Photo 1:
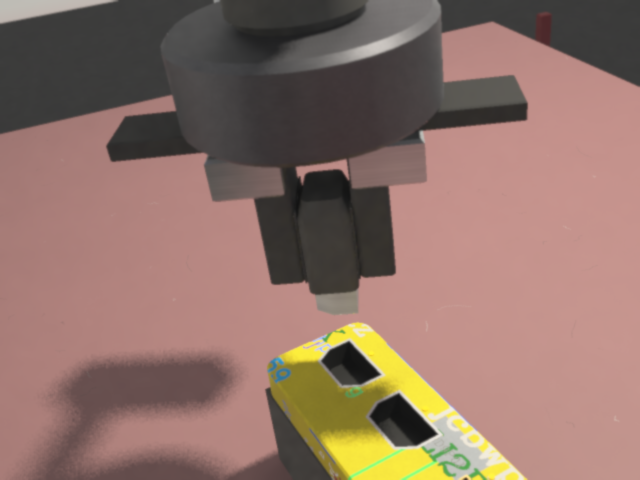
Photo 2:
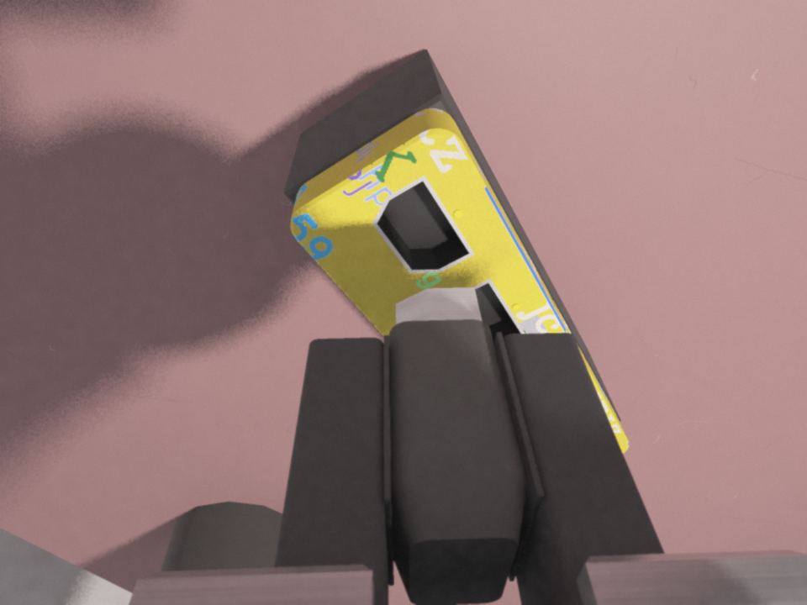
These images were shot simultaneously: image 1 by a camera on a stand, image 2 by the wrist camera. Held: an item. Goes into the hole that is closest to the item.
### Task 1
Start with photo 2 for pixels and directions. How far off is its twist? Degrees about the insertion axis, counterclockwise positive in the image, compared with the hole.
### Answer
-31

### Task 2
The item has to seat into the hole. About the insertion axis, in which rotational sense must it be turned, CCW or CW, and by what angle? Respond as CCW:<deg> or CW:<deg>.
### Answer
CCW:31

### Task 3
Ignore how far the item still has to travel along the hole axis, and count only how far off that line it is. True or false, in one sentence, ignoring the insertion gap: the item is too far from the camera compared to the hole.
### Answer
True, it is too far from the camera.

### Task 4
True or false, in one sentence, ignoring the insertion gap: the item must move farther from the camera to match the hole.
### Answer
False, it must not move farther from the camera.
